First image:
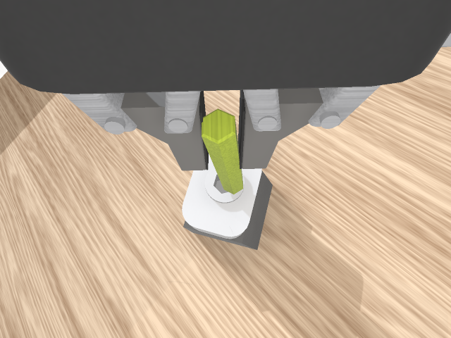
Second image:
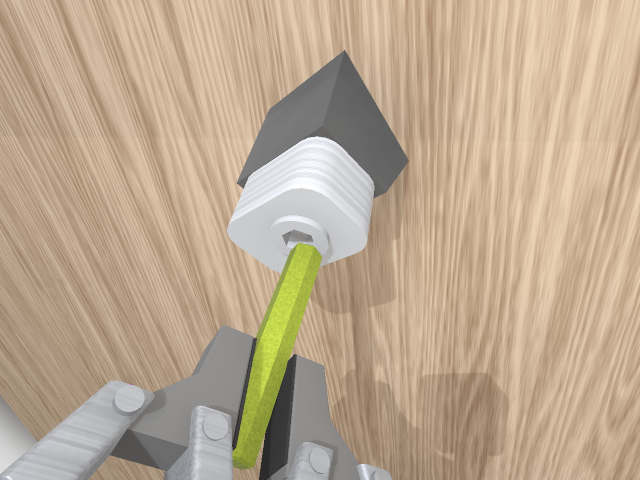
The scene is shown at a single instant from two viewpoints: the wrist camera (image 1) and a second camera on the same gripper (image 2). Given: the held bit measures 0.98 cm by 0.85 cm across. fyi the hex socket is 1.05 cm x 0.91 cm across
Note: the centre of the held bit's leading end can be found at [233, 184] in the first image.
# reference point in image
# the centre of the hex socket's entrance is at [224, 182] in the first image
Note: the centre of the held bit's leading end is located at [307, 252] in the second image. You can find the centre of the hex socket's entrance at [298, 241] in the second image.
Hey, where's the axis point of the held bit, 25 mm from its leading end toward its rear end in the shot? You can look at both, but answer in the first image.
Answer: [228, 166]
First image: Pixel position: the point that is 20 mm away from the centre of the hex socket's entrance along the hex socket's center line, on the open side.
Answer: [224, 170]
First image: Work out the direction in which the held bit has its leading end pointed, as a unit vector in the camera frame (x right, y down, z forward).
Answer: [0.09, 0.30, 0.95]
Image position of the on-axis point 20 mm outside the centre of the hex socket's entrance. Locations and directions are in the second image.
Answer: [282, 299]
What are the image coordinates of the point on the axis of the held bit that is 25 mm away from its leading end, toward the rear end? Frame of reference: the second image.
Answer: [280, 324]
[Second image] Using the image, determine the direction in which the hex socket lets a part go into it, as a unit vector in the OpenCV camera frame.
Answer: [0.18, -0.78, 0.60]
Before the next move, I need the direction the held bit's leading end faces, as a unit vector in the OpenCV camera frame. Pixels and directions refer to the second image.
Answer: [0.25, -0.72, 0.65]
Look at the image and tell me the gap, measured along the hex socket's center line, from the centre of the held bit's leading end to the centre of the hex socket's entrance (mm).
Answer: 1.6
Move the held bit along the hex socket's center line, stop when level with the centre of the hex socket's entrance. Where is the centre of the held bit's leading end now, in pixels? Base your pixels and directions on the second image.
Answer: [308, 248]
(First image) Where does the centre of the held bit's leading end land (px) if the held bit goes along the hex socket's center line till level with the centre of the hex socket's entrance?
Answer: [233, 184]
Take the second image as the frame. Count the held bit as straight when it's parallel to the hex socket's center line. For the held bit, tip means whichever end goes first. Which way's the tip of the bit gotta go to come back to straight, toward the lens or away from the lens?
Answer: Toward
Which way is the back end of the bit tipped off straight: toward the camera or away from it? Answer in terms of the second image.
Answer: The back end is tipped toward the camera.
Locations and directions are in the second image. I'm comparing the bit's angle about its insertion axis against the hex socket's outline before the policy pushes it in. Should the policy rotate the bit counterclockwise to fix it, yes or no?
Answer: No.
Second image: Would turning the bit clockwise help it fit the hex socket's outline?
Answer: Yes.
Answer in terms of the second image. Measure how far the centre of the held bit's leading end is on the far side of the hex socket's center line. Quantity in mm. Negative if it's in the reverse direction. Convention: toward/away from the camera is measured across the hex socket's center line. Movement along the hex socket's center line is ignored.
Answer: 2.3
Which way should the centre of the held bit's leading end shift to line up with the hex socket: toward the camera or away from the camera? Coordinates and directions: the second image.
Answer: toward
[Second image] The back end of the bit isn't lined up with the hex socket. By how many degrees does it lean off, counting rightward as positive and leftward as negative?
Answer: -5°
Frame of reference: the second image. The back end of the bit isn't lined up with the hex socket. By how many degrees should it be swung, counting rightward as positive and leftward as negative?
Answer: +5°
